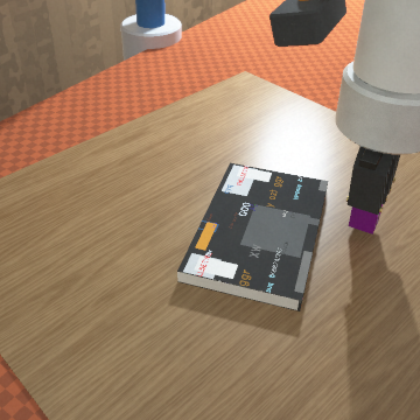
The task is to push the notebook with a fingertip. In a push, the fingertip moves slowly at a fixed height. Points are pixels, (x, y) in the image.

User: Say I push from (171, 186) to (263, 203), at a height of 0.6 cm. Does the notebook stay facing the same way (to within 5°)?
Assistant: No
